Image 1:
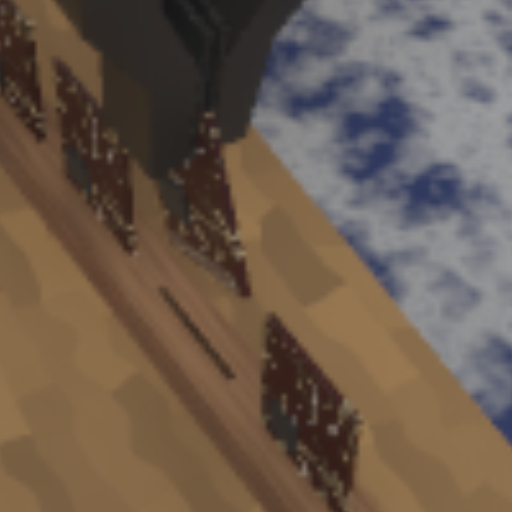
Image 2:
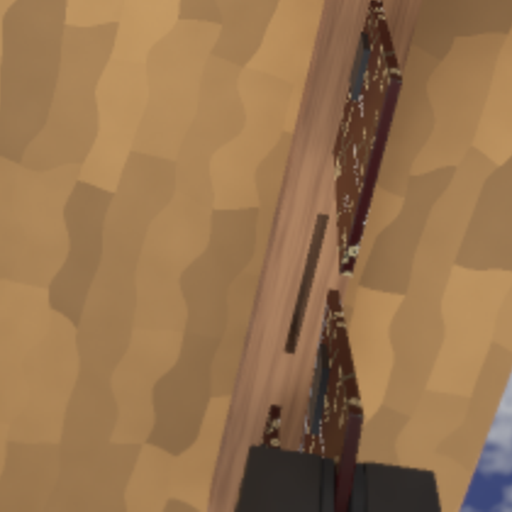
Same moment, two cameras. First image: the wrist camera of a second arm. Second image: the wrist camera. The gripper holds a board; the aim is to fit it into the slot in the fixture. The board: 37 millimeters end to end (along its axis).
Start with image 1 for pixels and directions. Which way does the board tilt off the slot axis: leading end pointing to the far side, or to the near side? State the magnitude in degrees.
14.7 degrees to the near side

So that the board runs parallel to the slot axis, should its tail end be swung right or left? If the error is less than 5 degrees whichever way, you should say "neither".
right
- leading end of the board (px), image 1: (209, 269)
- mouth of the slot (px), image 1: (195, 332)
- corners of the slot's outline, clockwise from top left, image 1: (155, 289), (164, 285), (236, 376), (228, 381)
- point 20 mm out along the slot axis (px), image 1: (194, 264)
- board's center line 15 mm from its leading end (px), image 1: (194, 200)
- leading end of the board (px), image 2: (316, 383)
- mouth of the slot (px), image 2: (306, 285)
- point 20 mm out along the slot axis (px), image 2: (304, 375)
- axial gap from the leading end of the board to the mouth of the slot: 19.0 mm
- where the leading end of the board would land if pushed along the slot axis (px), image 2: (316, 296)
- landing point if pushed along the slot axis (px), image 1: (209, 333)

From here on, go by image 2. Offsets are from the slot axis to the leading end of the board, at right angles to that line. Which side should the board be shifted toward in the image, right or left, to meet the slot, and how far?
Left, 1.7 mm
